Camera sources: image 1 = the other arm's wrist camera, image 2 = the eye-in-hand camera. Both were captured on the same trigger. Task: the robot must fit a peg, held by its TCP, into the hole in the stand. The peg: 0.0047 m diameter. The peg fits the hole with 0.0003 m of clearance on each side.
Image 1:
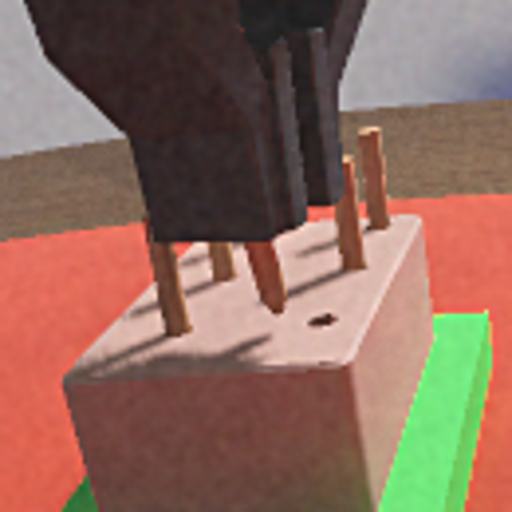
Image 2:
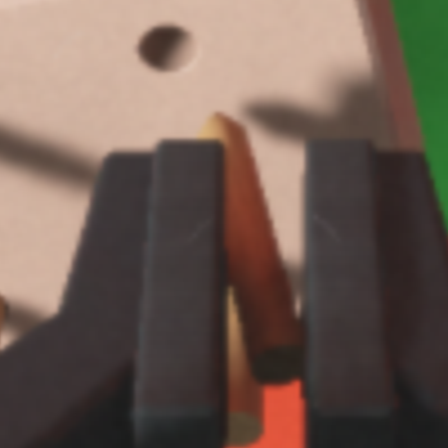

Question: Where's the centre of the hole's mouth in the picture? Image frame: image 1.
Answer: [321, 320]

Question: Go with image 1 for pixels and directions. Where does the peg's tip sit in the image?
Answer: [279, 312]

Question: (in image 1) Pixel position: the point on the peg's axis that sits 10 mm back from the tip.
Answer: [263, 260]

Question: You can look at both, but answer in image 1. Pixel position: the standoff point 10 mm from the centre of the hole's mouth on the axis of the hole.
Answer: [313, 264]

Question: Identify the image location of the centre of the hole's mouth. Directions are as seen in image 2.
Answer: [168, 49]

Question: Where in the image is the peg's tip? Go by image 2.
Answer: [216, 119]

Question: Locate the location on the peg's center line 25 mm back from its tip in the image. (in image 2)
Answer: [268, 320]

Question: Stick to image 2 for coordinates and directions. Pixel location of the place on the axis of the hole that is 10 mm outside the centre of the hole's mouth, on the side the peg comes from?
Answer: [163, 119]

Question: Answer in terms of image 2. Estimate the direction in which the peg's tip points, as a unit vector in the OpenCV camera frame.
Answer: [-0.19, -0.59, 0.78]

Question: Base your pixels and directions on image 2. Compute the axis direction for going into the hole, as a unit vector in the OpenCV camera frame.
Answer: [0.00, -0.59, 0.81]

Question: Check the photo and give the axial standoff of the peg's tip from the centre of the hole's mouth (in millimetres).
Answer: 3 mm

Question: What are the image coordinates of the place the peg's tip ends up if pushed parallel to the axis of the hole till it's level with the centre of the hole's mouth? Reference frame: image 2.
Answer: [217, 98]

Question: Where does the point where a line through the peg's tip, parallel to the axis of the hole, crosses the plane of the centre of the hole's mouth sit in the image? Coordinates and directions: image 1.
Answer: [282, 329]

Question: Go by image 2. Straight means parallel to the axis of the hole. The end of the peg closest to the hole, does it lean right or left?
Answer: It leans left.

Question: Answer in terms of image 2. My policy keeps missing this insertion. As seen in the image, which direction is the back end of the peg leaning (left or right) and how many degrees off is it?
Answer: Right, 10.7 degrees

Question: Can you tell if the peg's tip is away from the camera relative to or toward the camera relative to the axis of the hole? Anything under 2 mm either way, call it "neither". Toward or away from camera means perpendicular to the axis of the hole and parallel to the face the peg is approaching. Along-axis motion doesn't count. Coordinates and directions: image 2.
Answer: away
